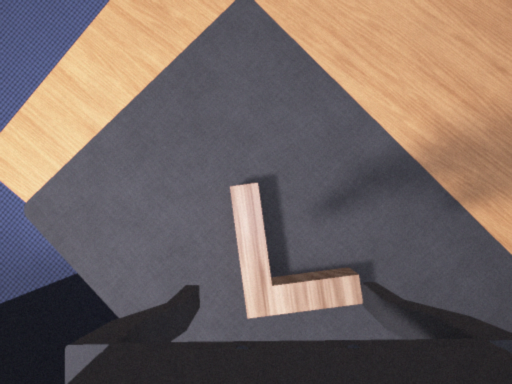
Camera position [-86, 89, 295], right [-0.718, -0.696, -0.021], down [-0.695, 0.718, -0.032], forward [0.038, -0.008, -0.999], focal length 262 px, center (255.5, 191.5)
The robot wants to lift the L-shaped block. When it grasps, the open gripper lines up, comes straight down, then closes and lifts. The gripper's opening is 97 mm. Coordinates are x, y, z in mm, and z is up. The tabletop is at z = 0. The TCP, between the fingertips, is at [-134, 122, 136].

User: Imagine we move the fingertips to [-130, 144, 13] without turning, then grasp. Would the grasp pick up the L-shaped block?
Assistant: Yes
